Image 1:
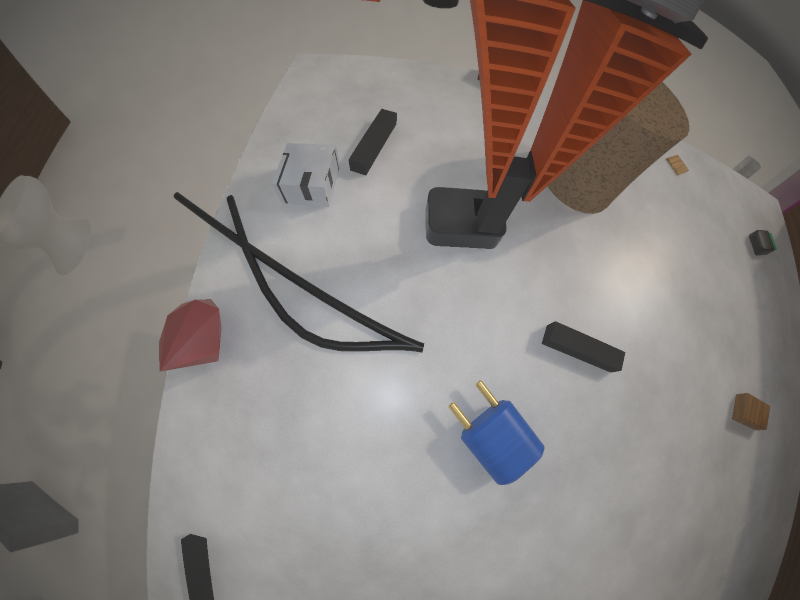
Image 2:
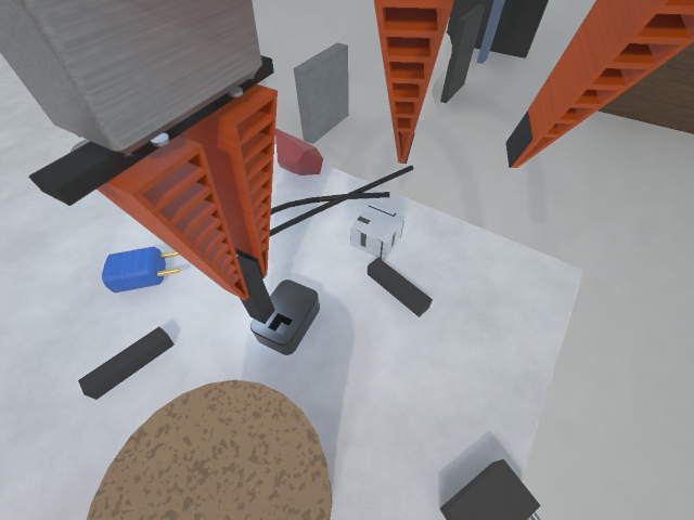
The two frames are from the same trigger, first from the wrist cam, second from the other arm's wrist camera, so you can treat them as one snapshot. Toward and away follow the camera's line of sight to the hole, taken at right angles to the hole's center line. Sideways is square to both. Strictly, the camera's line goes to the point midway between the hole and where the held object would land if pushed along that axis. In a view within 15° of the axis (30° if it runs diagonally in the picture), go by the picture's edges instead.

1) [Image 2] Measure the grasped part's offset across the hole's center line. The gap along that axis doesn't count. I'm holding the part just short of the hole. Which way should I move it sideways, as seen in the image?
Right.
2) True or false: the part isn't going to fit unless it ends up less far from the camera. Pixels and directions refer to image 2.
True
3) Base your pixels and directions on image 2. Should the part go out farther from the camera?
No
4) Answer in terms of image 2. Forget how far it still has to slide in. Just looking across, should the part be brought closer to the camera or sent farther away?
closer
